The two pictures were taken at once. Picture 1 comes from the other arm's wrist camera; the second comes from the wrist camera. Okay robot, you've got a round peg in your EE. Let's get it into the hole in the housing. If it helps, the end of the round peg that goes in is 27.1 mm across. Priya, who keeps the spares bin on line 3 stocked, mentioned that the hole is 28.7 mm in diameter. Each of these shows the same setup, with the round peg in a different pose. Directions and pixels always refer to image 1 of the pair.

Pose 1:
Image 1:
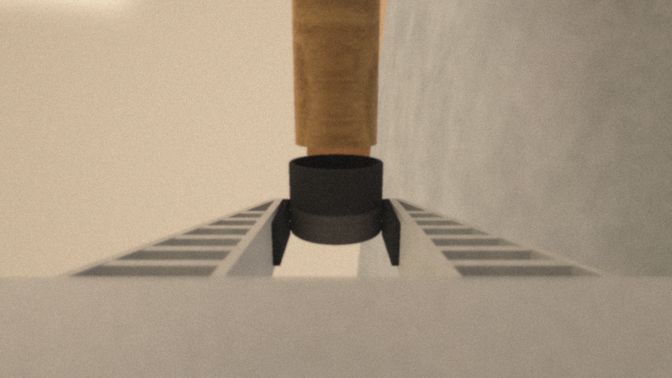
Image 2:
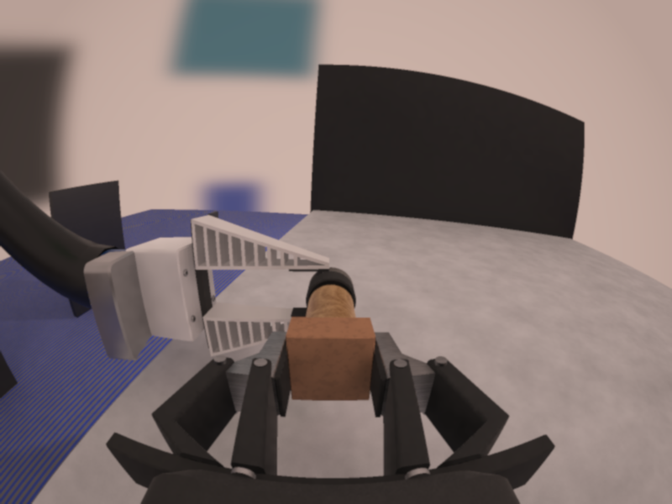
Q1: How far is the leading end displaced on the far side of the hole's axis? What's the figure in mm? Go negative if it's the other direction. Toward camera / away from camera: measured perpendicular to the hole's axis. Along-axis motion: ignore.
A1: 0.0

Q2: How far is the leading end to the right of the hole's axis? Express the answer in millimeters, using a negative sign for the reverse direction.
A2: 0.0

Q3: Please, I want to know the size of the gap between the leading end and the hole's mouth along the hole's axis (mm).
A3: 6.1

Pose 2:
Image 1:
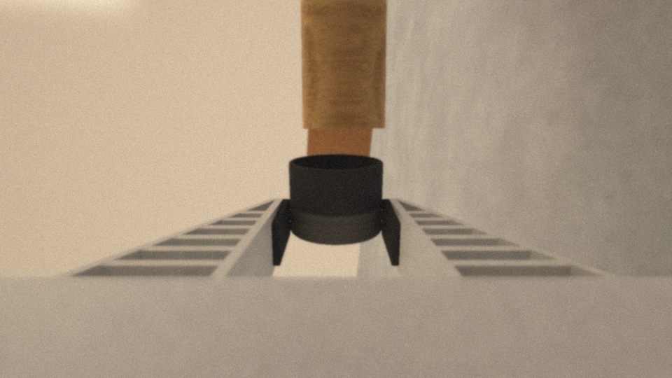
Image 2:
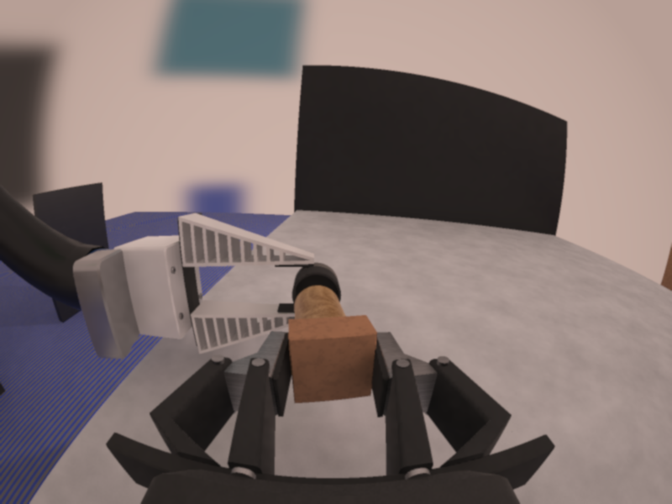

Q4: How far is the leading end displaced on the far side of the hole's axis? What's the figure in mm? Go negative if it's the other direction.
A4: +0.1

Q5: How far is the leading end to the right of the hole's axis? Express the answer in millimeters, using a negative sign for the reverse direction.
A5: +2.6

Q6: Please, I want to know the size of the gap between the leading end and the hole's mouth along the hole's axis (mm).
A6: 10.9

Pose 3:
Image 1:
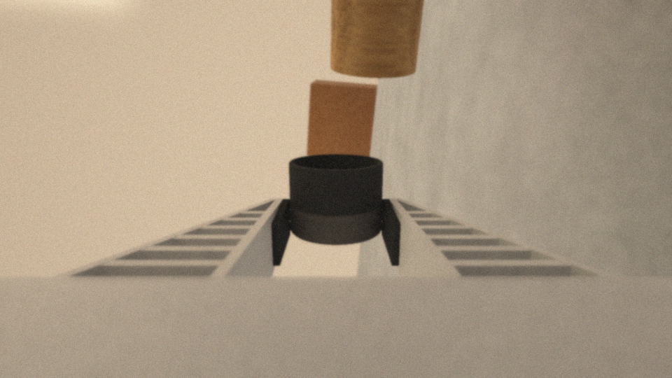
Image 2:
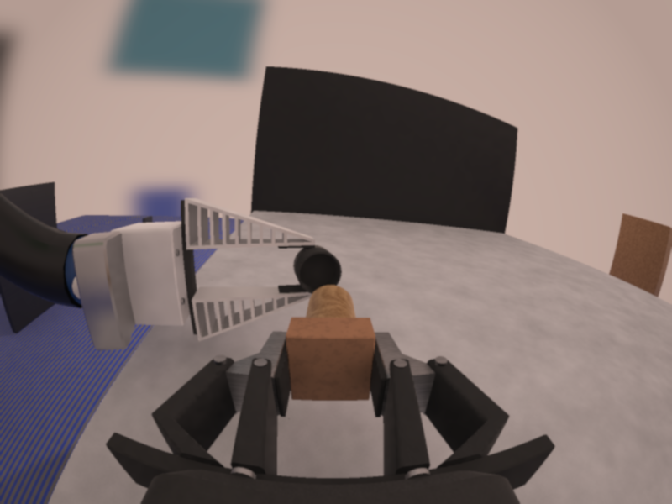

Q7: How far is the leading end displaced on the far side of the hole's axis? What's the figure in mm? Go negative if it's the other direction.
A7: +0.8

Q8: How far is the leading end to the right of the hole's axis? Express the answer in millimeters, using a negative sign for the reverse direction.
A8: +11.7

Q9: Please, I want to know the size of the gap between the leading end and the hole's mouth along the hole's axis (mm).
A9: 30.0

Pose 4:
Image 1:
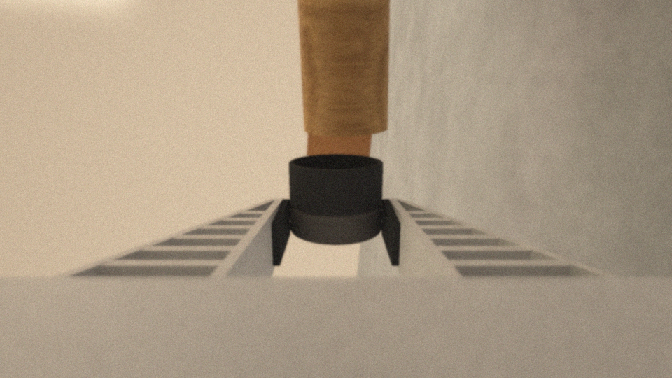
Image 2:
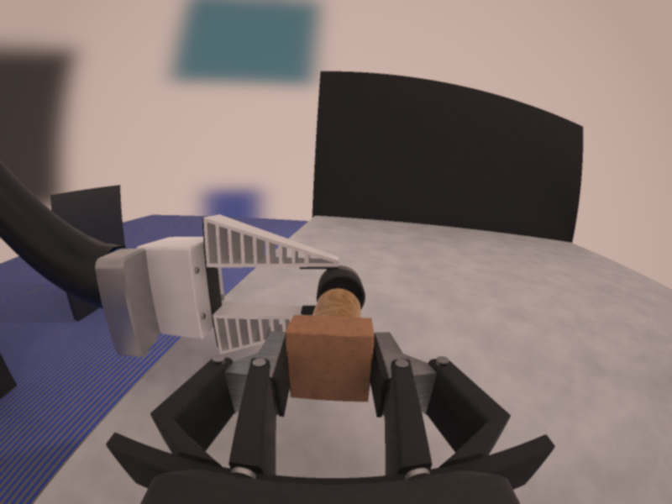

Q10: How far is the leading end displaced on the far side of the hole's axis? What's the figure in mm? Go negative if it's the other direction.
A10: -1.9

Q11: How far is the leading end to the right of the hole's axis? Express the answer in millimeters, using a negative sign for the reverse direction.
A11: +3.2

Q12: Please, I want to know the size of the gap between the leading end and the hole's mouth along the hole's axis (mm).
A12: 11.1
